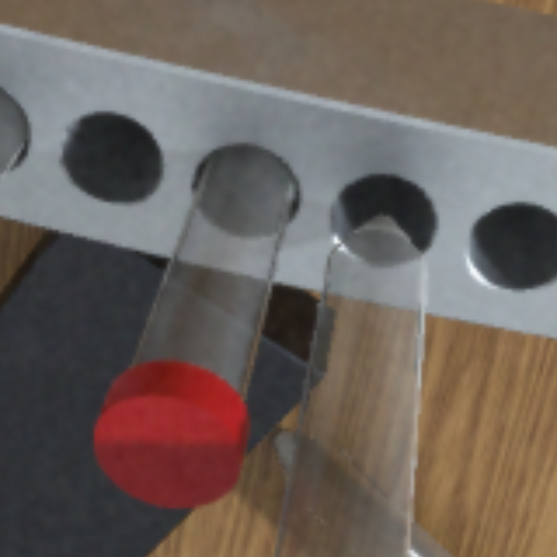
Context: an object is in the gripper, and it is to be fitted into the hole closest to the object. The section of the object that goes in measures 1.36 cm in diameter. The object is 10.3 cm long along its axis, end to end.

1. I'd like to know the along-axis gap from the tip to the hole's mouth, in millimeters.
2

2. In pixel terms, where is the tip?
(382, 225)

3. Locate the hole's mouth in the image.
(383, 221)

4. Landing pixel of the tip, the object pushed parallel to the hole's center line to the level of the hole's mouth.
(383, 218)

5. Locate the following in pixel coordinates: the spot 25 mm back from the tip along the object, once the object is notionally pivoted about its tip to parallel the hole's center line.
(369, 327)
